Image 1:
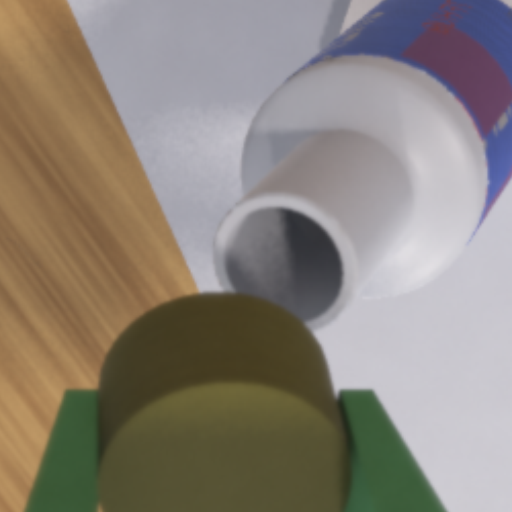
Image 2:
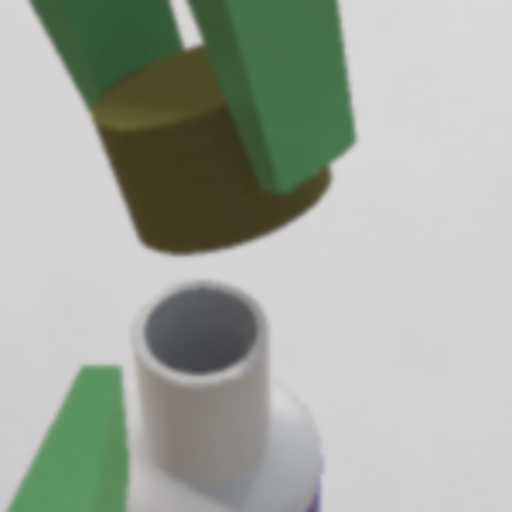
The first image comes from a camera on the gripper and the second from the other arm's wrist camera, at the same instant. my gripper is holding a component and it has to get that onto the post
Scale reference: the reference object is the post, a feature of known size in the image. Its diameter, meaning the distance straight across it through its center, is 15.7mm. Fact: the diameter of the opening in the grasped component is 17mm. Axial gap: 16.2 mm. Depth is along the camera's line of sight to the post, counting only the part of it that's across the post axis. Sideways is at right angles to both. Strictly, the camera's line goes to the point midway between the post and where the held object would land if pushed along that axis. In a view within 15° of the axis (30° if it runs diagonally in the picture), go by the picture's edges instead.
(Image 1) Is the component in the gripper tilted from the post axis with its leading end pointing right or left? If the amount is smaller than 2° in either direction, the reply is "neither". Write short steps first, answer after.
Leading end at [213, 389]
10 mm back along its center line: [220, 454]
If it were straight, that would be at [168, 441]
The difference has a component of 47.4 px right
At about 11.29 px/mm, that's 47.4 / 11.29 = 4.2 mm
Its back end leans asin(4.2 / 10) = 25° that way, so its leading end points left
Answer: Left

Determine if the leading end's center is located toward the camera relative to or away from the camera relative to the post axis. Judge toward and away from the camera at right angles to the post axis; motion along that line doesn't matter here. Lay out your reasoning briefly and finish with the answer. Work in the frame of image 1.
Image 1: leading end at [213, 389], post at [282, 266]
Image 2: leading end at [234, 204], post at [200, 330]
Let g be the gap along the axis, d the offset away from image 1's camera, and s the offset to the right in image 1
s ≈ 2.8 mm
In image 1 it looks 12.9 mm out along the axis: 0.53 g + 0.85 d - 0.02 s = 12.9
In image 2 it looks 4.5 mm across the axis (right is positive): 0.98 d - 0.18 s = 4.5
Solving: g = 16.3 mm, d = 5.1 mm
Answer: Away
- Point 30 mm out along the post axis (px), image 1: [155, 407]
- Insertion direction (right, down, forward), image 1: [0.46, -0.47, 0.75]
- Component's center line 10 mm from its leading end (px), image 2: [205, 120]
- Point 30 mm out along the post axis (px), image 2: [188, 136]
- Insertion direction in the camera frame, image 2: [-0.01, 0.61, 0.79]
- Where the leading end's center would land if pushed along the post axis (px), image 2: [238, 303]
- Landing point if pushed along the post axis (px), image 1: [275, 315]

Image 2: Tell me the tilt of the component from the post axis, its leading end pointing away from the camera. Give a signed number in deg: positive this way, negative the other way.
-23

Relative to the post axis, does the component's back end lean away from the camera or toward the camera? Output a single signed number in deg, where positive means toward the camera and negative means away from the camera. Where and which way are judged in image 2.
-23
